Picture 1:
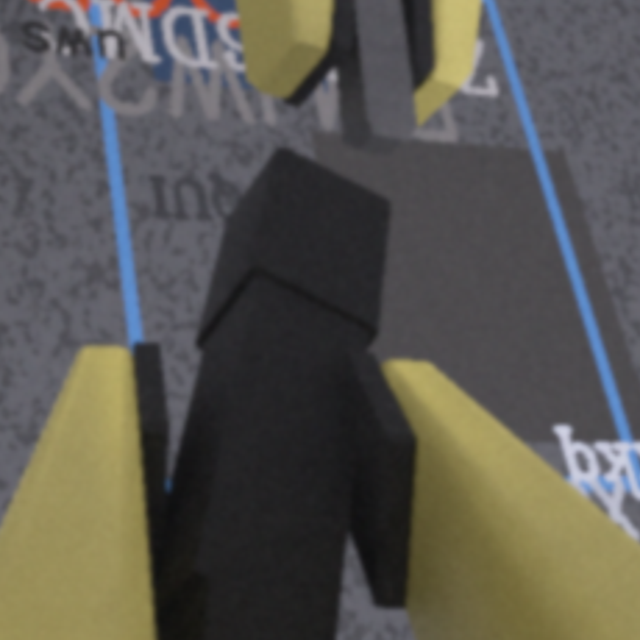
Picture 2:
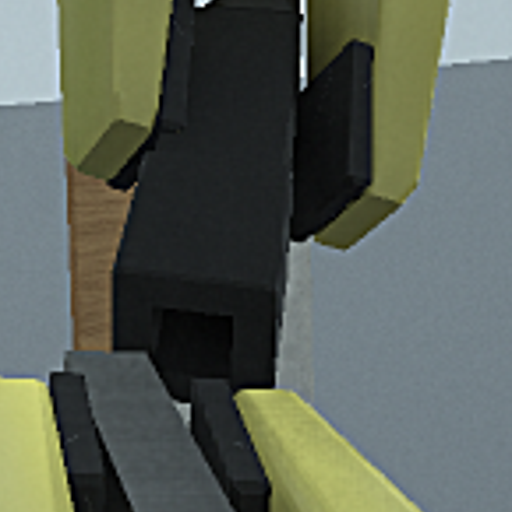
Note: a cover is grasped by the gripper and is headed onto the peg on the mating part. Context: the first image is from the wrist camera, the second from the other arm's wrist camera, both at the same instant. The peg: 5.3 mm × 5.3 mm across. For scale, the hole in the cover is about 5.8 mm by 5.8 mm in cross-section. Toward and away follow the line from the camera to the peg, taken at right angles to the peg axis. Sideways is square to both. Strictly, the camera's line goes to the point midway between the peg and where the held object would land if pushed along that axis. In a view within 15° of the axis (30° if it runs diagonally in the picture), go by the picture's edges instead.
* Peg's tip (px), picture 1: (381, 145)
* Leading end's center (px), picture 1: (306, 211)
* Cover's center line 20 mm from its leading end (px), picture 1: (278, 369)
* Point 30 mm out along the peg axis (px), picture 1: (417, 455)
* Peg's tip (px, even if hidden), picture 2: (100, 383)
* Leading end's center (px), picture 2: (191, 343)
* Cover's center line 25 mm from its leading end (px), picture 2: (225, 162)
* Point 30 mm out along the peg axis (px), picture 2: (33, 240)
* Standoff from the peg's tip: 8 mm
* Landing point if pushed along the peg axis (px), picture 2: (221, 391)
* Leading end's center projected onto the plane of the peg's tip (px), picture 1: (300, 133)
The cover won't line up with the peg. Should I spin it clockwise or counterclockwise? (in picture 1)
Spin it 3° counterclockwise.
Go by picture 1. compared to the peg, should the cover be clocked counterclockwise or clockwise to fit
counterclockwise
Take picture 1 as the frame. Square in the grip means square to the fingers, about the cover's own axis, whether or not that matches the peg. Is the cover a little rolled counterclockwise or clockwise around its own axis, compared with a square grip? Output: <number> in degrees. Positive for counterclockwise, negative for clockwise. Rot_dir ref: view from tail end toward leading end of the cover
-22
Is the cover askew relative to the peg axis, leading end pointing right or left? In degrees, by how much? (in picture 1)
Right, 8 deg
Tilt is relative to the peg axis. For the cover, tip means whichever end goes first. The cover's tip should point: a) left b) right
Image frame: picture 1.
a
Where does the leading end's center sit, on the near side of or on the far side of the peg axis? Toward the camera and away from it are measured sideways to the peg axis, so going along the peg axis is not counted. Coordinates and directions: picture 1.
Near side
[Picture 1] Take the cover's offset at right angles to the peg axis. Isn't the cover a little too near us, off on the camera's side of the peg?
Yes
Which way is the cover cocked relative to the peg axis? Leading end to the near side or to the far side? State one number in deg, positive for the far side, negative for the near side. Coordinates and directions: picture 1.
25
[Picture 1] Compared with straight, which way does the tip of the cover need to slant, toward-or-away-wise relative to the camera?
Toward the camera
